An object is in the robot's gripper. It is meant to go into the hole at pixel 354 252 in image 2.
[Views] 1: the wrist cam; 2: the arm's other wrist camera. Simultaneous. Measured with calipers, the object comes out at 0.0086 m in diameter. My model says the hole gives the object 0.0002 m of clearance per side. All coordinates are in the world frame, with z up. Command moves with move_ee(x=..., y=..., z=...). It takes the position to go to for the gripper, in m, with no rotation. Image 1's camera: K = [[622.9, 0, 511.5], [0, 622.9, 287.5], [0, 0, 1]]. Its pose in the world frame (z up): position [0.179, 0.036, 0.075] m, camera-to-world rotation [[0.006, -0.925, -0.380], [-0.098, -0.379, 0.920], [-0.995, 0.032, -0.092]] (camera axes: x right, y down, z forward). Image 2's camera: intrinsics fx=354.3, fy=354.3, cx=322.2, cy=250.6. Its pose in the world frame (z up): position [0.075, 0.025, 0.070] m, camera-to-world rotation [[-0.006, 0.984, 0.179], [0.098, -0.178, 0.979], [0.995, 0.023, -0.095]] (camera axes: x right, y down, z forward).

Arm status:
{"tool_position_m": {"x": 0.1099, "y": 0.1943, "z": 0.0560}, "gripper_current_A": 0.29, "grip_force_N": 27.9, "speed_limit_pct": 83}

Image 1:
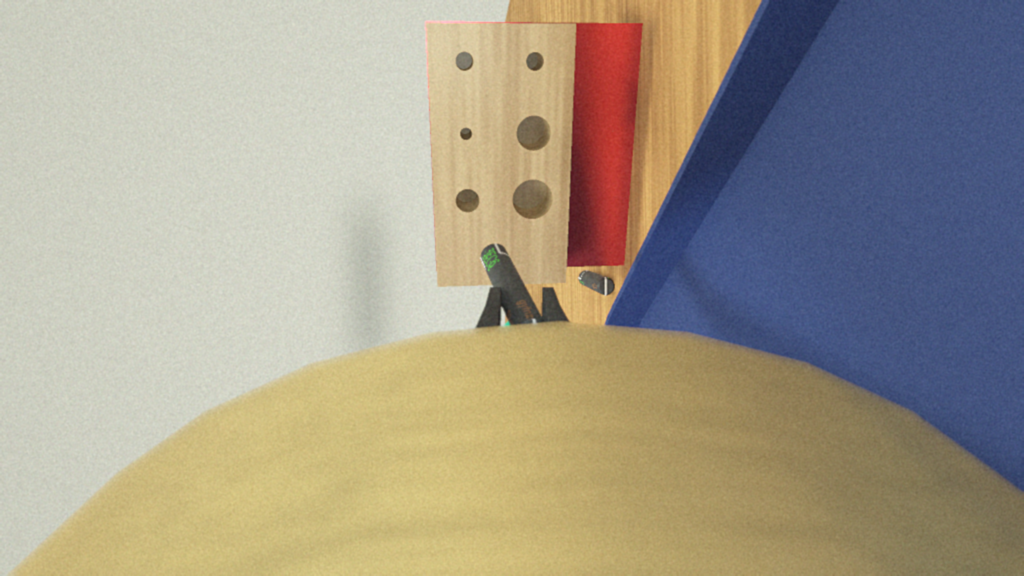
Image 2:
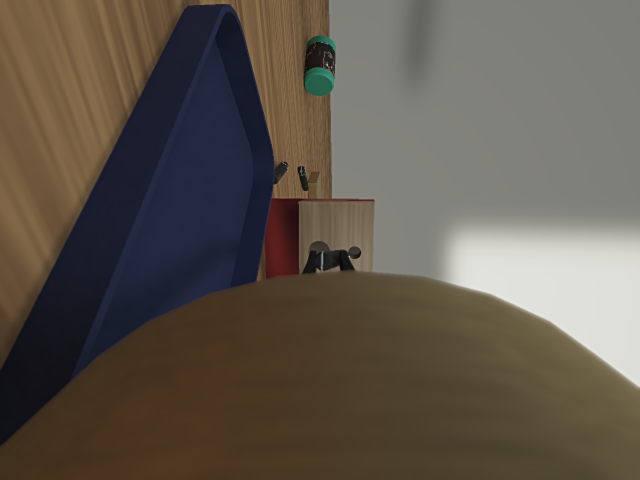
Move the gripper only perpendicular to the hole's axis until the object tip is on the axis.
move_ee(x=0.1160, y=0.1943, z=0.0625)
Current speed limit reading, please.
83%
